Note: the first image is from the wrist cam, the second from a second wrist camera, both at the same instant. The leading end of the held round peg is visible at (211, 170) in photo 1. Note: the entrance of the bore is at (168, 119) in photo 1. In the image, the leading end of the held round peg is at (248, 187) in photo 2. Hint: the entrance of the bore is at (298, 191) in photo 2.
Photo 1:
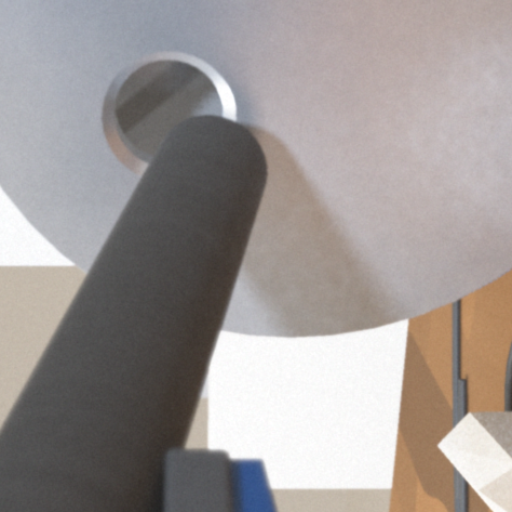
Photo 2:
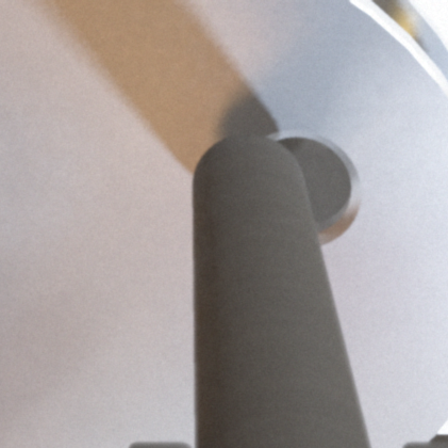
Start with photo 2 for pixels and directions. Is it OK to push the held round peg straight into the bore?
Not yet. Tilt the held round peg's rear end 10° left and 4° away from the camera, pivoting on its tip. Shift the held round peg 8.6 mm right and 2.5 mm away from the camera. Then slide it straight in.
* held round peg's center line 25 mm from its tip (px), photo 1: (183, 235)
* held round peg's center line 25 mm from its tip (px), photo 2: (257, 250)
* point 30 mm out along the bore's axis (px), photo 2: (279, 267)
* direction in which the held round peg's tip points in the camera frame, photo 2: [-0.19, -0.55, 0.81]
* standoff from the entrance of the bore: 10.4 mm
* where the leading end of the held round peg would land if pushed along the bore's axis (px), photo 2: (256, 164)
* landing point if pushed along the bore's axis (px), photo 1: (209, 147)

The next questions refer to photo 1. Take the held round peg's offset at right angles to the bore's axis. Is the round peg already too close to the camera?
No

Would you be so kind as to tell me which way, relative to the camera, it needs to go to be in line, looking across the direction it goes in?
Toward the camera

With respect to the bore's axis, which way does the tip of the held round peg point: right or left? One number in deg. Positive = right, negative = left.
11
